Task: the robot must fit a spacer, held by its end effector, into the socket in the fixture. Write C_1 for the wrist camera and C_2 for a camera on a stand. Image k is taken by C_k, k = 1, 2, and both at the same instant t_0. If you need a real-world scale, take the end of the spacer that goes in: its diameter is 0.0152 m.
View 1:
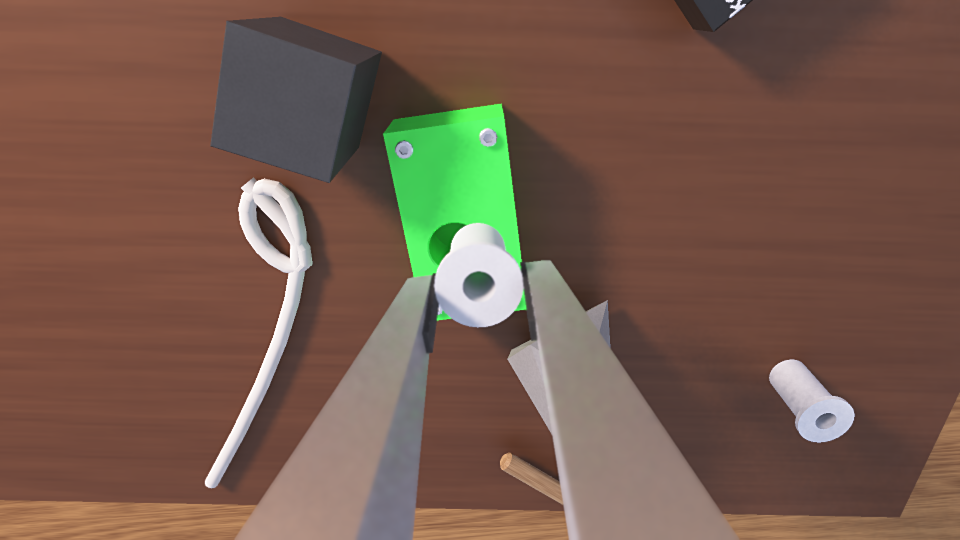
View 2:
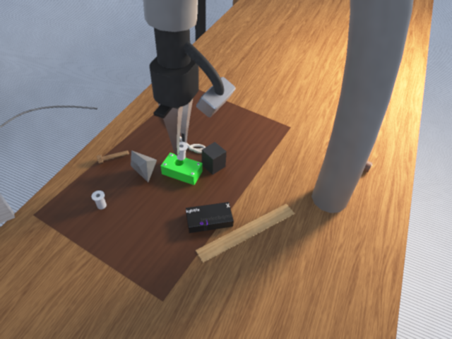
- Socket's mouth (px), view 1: [455, 248]
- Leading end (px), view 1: [478, 249]
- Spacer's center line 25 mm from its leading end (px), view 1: [478, 280]
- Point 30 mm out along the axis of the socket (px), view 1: [451, 289]
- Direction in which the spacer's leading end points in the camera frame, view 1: [-0.01, -0.33, 0.94]
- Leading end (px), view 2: [180, 156]
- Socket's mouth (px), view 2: [178, 162]
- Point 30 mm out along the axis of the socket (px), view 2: [178, 151]
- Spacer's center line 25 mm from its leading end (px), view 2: [181, 147]
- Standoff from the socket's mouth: 27.9 mm
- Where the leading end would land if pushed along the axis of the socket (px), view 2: [181, 167]
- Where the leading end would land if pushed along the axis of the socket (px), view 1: [478, 215]

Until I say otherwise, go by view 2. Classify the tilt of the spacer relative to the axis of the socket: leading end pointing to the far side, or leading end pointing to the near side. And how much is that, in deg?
Far side, 4°

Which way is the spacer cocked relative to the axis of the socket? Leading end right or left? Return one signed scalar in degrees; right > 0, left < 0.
-4

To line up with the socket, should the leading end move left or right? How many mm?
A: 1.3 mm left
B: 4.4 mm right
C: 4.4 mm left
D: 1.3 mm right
C

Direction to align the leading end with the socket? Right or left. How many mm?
Left, 4.4 mm

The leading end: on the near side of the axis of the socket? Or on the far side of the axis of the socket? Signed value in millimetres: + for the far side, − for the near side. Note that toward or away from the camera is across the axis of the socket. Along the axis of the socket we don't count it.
-13.2

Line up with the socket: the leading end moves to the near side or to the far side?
Far side
